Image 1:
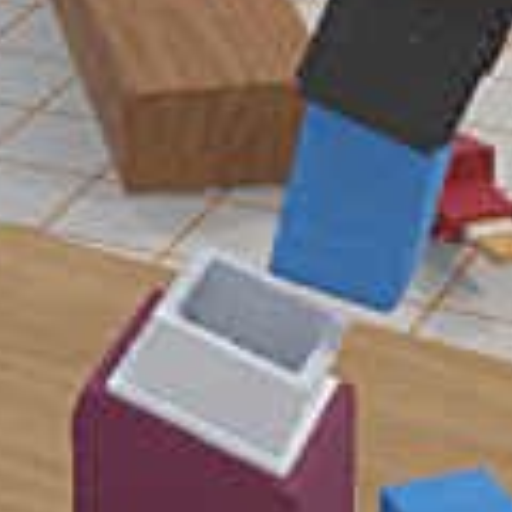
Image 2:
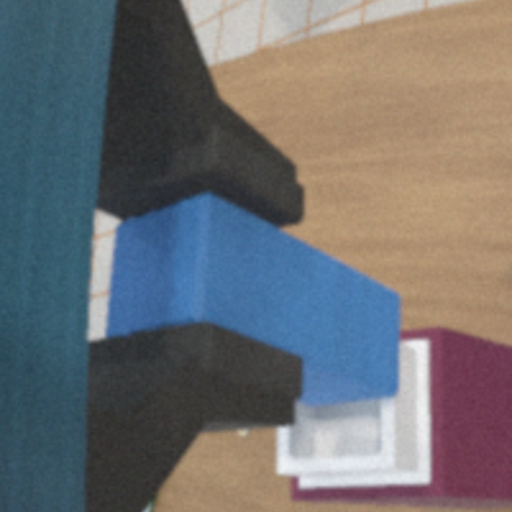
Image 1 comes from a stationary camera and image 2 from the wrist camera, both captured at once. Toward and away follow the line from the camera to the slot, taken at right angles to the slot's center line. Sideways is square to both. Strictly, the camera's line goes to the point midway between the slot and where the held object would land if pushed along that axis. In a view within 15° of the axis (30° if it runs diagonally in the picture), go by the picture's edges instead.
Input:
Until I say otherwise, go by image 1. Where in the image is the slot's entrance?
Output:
[254, 314]
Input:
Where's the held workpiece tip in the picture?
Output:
[342, 273]
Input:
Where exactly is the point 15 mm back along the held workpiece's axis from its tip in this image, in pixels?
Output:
[366, 184]
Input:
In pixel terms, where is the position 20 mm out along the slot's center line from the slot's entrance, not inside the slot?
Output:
[302, 207]
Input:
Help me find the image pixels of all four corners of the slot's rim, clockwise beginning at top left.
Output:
[212, 256], [334, 315], [298, 376], [173, 314]
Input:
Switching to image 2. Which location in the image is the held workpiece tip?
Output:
[356, 351]
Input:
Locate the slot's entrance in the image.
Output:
[333, 406]
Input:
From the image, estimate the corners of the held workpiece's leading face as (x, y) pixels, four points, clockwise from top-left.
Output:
[319, 312], [398, 298], [397, 392], [316, 402]
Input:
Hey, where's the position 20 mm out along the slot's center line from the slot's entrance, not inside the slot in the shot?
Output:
[283, 390]
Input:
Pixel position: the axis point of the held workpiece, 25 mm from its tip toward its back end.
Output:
[270, 315]
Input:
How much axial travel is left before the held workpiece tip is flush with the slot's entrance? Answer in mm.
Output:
8 mm
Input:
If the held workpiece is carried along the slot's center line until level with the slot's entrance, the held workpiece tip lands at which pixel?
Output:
[374, 359]
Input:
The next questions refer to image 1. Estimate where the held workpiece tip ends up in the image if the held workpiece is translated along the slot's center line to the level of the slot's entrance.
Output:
[322, 315]
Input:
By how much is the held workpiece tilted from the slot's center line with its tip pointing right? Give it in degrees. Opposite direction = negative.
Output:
9
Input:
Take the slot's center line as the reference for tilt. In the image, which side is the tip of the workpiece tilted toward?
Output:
Right
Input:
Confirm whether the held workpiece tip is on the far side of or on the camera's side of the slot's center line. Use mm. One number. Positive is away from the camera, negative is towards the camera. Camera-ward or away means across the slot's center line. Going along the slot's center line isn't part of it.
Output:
8
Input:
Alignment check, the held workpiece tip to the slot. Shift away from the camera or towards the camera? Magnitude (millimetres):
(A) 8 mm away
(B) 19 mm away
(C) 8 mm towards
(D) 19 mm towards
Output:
C
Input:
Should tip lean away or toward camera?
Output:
away
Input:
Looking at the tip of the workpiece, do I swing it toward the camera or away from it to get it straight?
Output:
Away
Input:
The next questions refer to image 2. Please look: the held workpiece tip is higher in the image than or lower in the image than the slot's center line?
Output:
higher
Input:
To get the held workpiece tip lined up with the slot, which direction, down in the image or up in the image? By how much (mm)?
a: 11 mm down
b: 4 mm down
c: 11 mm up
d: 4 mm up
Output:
a
